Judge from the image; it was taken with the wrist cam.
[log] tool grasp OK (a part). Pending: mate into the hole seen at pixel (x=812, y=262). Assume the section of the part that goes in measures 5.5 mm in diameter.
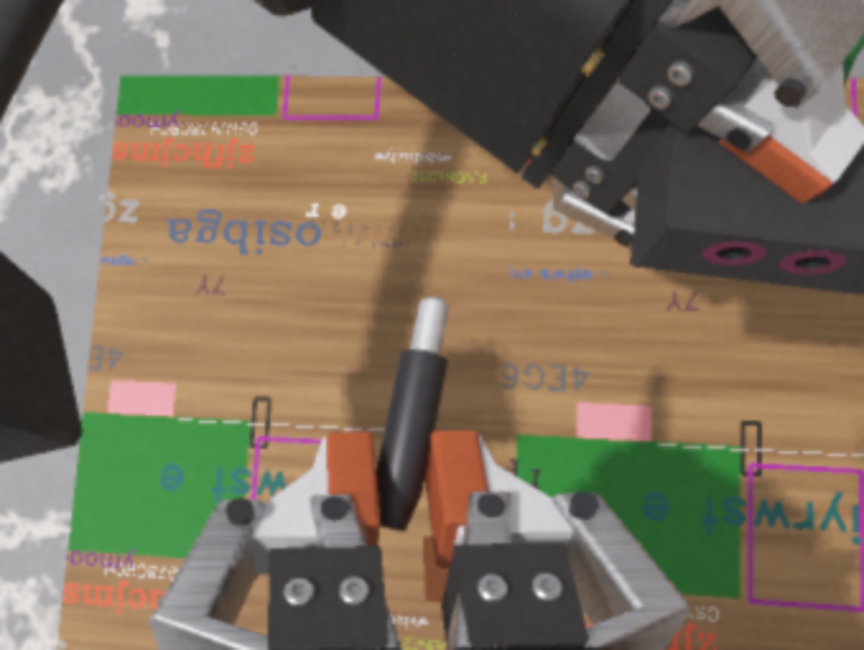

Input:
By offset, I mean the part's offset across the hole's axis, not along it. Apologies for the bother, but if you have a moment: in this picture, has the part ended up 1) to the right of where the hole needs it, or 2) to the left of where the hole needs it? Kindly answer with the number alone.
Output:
2
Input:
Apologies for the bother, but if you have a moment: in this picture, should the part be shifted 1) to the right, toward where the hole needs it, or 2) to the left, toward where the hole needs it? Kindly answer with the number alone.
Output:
1
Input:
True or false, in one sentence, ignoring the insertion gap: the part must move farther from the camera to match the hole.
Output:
True, it must move farther from the camera.
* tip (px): (435, 300)
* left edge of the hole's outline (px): (794, 262)
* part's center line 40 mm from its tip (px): (392, 513)
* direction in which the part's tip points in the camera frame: [0.21, -0.97, 0.13]
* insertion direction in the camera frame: [0.15, -0.98, 0.14]
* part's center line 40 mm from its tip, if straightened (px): (405, 515)
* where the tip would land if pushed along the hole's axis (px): (451, 189)
